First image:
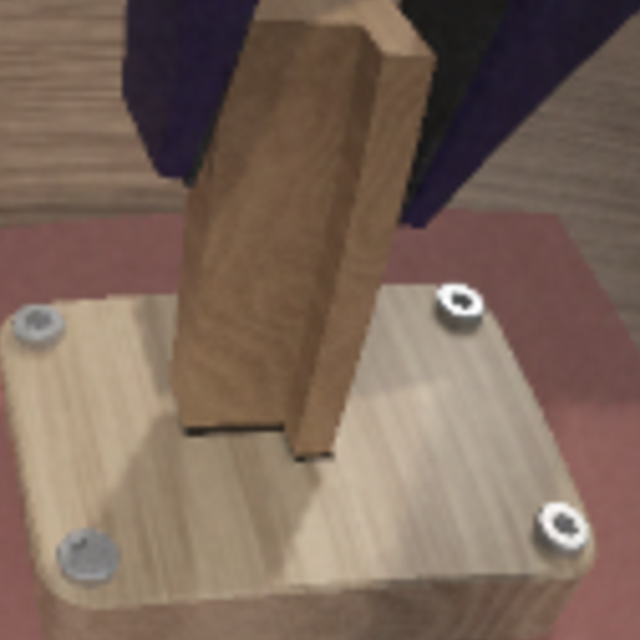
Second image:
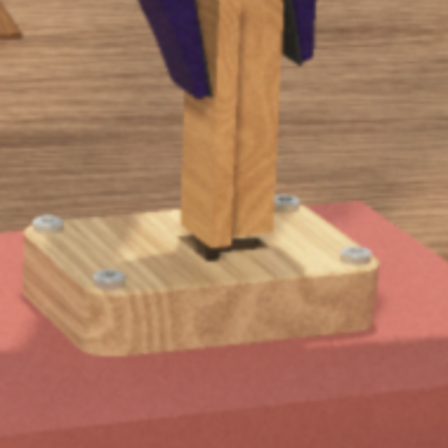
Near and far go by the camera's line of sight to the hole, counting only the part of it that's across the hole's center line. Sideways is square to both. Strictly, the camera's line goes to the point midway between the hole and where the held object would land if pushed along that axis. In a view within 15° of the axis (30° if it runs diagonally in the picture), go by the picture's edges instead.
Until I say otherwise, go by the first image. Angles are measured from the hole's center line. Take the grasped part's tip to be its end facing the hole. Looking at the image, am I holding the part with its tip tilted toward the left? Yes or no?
Yes

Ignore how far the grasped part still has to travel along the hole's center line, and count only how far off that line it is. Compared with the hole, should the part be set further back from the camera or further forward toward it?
Further back

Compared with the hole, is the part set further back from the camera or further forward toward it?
Further forward

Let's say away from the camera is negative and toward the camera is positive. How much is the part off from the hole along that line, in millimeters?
+1 mm
